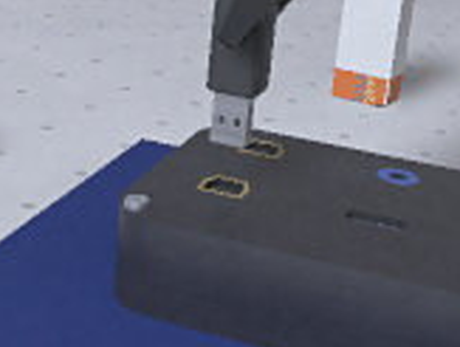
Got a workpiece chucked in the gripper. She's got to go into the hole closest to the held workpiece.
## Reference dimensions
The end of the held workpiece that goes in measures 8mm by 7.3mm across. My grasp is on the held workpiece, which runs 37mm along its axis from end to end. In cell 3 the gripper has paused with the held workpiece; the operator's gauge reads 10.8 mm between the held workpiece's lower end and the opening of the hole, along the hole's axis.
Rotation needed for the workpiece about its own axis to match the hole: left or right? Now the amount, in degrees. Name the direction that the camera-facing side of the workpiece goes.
Can't tell exactly from this view: probably between 24 degrees left and 13 degrees right. I'd look again from closer, or from another side.
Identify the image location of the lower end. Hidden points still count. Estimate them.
(231, 140)
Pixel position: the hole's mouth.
(225, 186)
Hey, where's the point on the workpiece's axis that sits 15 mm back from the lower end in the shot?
(238, 75)
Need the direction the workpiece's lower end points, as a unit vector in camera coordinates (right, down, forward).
[-0.09, 0.96, 0.28]
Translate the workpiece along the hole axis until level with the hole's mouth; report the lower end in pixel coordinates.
(226, 186)
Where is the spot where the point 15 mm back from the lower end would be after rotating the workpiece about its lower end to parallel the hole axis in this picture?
(238, 75)
